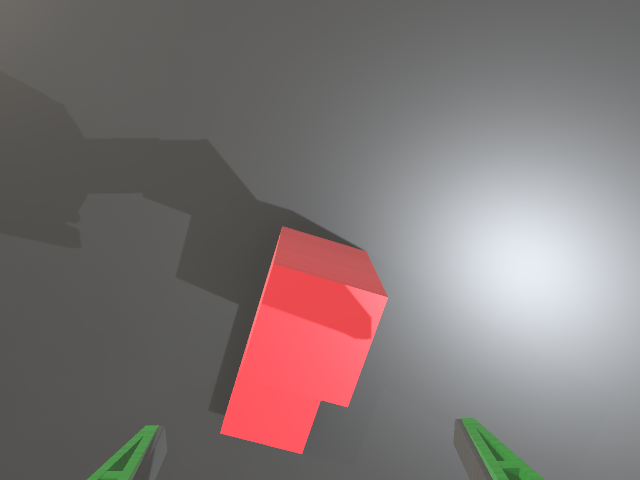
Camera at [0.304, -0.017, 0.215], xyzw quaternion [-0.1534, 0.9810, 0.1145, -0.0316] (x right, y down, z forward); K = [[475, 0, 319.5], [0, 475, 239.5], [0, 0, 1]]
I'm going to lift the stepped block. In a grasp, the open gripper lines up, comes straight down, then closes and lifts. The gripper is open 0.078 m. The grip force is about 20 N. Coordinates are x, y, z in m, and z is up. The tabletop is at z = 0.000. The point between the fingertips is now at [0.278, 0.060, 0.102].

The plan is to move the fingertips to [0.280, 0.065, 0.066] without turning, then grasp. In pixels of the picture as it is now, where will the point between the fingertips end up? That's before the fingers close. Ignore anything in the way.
[300, 377]

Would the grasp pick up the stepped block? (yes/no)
no

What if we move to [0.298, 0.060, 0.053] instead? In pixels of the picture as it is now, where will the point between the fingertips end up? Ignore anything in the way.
[258, 336]

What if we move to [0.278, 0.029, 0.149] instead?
[373, 453]
